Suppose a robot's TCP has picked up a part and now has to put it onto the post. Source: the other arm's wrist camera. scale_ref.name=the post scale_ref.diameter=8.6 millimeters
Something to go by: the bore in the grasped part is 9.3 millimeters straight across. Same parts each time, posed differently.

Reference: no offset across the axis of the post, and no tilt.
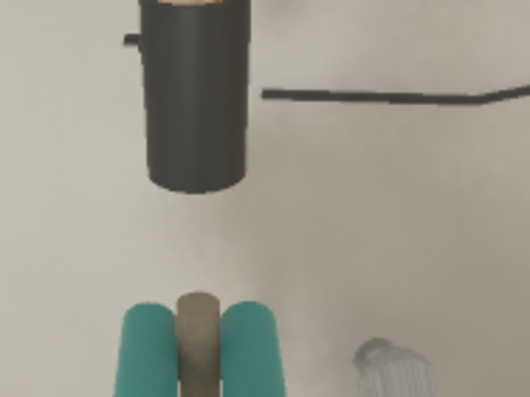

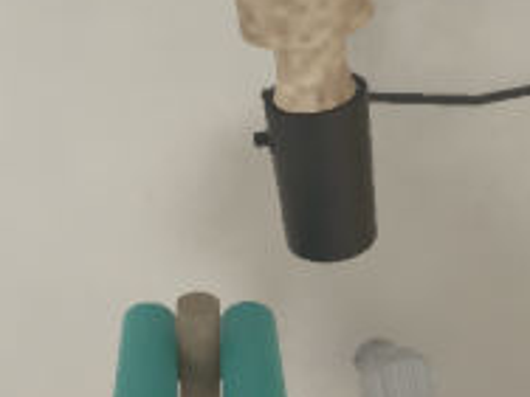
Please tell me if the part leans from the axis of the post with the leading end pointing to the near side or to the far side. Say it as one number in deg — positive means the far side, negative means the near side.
6
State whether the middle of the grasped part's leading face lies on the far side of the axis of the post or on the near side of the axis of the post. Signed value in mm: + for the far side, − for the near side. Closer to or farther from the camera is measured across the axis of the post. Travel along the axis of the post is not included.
10.4
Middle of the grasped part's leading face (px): (331, 236)
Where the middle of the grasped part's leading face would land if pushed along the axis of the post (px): (326, 280)

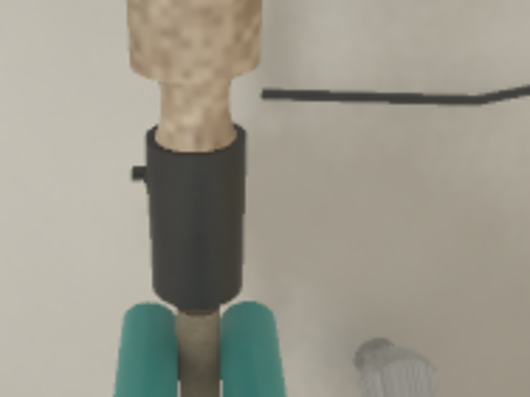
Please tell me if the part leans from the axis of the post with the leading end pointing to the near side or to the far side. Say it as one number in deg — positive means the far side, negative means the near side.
0
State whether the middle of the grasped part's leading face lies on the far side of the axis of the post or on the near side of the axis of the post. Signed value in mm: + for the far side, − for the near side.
0.1
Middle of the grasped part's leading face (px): (197, 284)
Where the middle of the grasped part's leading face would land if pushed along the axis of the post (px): (197, 303)
